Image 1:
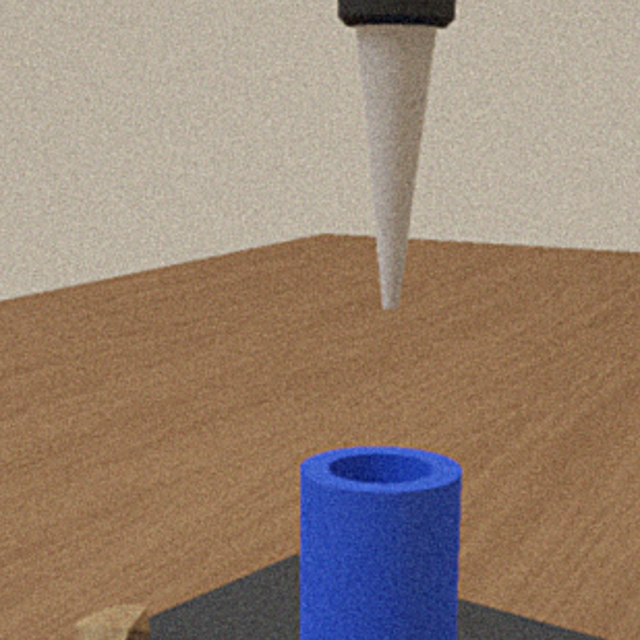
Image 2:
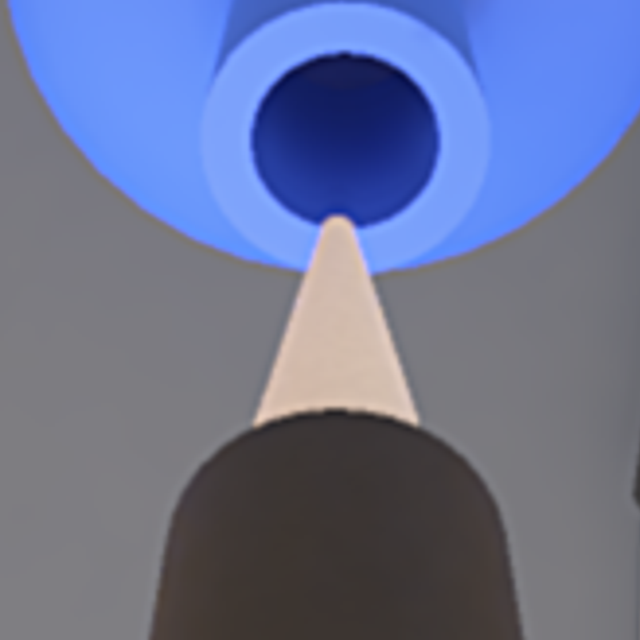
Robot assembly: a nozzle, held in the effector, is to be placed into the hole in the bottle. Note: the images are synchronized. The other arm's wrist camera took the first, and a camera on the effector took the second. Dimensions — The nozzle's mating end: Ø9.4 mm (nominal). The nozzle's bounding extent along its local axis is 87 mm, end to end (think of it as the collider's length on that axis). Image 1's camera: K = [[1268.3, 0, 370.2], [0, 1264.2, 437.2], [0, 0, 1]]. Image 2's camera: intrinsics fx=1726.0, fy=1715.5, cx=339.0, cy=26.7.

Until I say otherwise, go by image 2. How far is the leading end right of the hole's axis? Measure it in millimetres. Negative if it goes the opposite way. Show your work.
Leading end at x=337, y=231, hole at x=345, y=142
Gap along the axis ≈ 20.0 mm
Pushed straight in, it lands at x=339, y=120
Its miss has a component of 6.4 px left
Scale that way ≈ 14.41 px/mm
Offset = 6.4 / 14.41 = 0.4 mm
=> -0.4

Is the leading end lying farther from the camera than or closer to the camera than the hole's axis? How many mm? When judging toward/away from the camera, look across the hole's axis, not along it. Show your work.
Image 2: leading end at x=337, y=231, hole at x=345, y=142
Image 1: leading end at x=390, y=307, hole at x=381, y=468
Let g be the gap along the axis, d the offset away from image 2's camera, and s the offset to the right in image 2
s ≈ -0.4 mm
In image 2 it looks 5.2 mm out along the axis: 0.34 g + 0.94 d + 0.01 s = 5.2
In image 1 it looks 19.6 mm out along the axis: 0.96 g - 0.19 d - 0.21 s = 19.6
Solving: g = 20.0 mm, d = -1.7 mm
=> Closer, 1.7 mm

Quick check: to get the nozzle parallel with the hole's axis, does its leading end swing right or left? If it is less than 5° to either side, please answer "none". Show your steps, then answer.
Leading end at x=337, y=231
30 mm back along its center line: x=336, y=511
If it were straight, that would be at x=333, y=510
The difference has a component of 3.0 px right
At about 24.16 px/mm, that's 3.0 / 24.16 = 0.1 mm
Its tail end leans asin(0.1 / 30) = 0° that way
=> none
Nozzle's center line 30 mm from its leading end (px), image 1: x=395, y=50
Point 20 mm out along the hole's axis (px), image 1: x=383, y=309
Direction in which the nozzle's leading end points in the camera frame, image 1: [-0.02, 0.96, 0.26]
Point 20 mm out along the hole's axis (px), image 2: x=345, y=256
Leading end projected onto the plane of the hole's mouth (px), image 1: x=387, y=465
